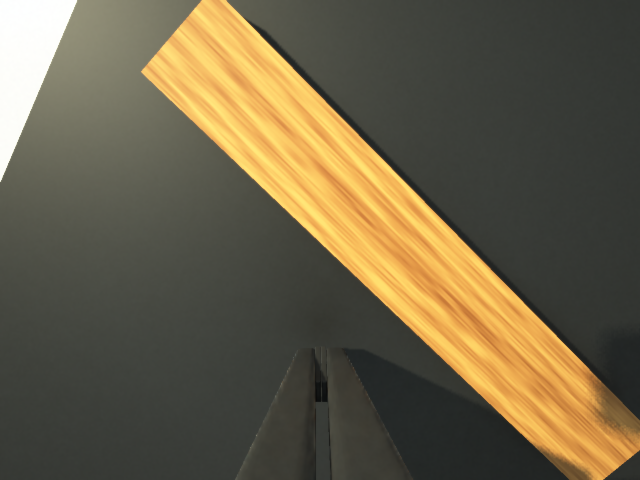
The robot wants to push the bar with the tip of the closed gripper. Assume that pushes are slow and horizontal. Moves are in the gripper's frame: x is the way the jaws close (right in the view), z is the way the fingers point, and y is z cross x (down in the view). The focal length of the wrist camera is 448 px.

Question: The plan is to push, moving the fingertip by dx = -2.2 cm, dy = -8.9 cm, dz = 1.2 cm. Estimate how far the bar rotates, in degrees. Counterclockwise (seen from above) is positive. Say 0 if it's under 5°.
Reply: -12
